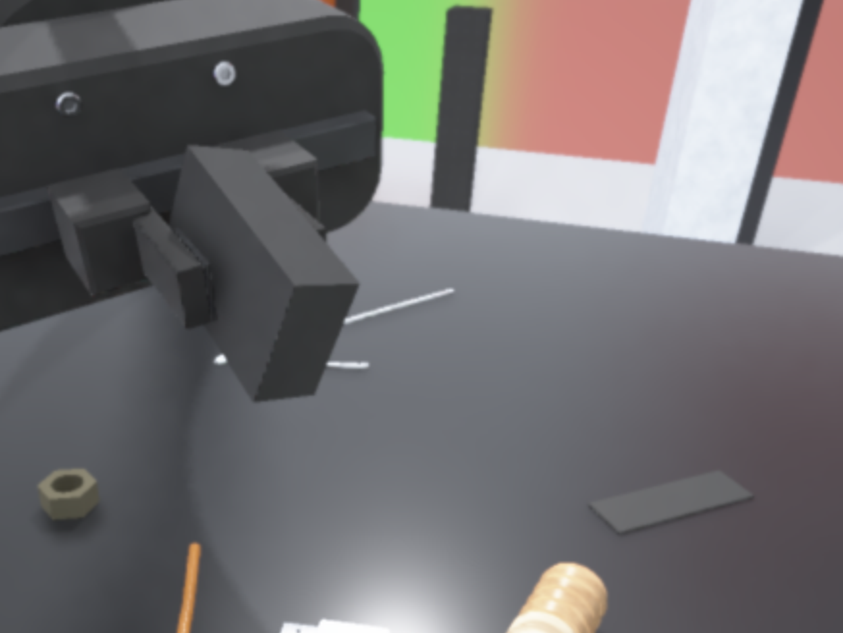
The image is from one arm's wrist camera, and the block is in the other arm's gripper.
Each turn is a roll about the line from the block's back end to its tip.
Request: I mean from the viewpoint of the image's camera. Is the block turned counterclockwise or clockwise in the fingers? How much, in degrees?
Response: 18 deg clockwise
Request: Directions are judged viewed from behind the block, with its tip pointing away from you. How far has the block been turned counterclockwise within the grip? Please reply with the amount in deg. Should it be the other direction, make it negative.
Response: 18
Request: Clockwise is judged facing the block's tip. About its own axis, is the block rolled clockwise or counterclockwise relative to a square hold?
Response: Clockwise
